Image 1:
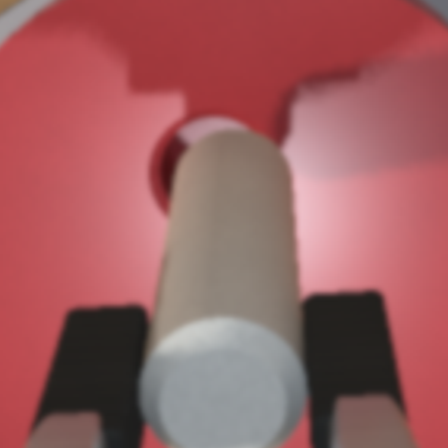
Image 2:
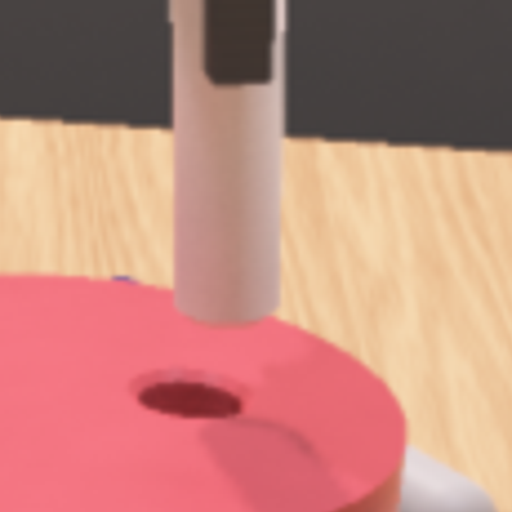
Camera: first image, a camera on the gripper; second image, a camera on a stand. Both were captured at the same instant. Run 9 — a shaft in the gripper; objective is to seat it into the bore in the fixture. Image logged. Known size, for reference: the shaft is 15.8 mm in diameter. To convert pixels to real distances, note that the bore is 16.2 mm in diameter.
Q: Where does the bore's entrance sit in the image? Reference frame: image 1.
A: (214, 174)
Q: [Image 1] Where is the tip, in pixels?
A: (234, 179)
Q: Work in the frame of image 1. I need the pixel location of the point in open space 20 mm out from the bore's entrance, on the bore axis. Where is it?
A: (207, 218)
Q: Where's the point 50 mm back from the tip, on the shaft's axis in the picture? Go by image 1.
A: (224, 373)
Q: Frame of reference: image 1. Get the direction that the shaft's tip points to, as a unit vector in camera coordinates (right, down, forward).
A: [-0.04, -0.29, 0.96]
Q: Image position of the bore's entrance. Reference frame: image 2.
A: (191, 393)
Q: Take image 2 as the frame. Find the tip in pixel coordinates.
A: (226, 314)
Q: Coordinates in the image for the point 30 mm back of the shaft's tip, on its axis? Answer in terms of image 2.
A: (227, 122)
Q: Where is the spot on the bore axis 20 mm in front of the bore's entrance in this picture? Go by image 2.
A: (203, 269)
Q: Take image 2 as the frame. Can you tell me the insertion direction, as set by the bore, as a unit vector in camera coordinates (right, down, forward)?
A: [-0.09, 0.90, 0.43]
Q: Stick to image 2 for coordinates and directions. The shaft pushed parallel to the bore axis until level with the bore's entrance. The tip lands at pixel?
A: (217, 403)
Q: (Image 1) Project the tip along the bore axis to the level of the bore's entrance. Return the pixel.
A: (237, 150)
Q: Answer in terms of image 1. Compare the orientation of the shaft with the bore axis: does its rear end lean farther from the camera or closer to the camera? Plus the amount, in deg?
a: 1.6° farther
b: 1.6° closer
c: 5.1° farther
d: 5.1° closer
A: c
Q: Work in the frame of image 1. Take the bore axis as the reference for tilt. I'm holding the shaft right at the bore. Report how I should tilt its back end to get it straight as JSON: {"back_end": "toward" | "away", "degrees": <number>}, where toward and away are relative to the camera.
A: {"back_end": "toward", "degrees": 5.1}
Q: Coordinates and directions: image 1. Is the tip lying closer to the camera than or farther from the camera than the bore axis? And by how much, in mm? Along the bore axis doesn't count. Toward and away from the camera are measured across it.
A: closer, 4.0 mm
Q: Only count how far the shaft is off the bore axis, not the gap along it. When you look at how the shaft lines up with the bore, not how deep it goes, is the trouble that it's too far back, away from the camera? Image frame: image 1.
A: No
